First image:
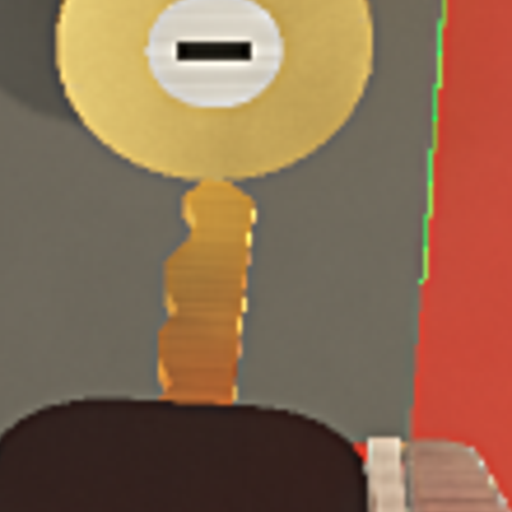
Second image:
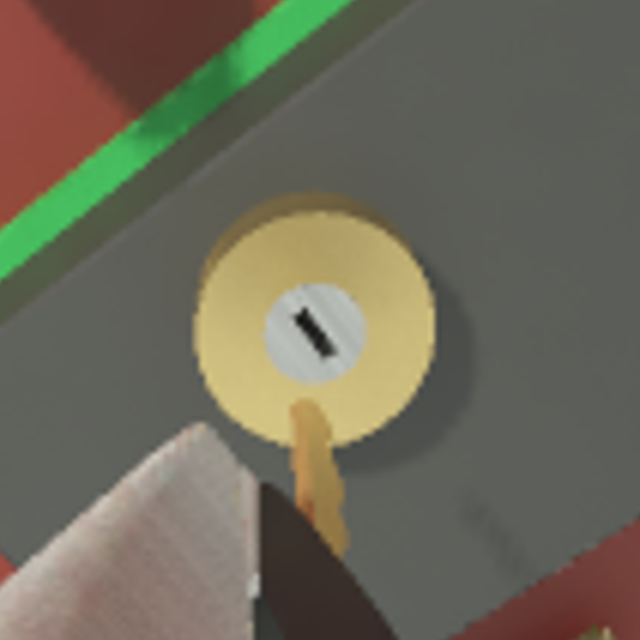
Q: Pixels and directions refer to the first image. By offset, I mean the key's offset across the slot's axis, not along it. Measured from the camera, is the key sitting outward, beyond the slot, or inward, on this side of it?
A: Inward
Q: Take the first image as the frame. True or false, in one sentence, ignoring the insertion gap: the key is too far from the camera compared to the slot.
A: False, it is not too far from the camera.
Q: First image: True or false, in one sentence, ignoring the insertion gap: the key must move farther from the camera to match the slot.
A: True, it must move farther from the camera.
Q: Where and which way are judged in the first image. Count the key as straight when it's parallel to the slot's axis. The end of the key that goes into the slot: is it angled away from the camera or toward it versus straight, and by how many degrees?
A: Away from the camera, 4°
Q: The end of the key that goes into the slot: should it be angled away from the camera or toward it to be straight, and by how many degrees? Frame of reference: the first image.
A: Toward the camera, 4°
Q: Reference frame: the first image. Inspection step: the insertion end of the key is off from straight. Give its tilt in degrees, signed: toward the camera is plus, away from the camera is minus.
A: -4°
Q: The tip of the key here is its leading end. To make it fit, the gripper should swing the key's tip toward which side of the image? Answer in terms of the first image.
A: Left
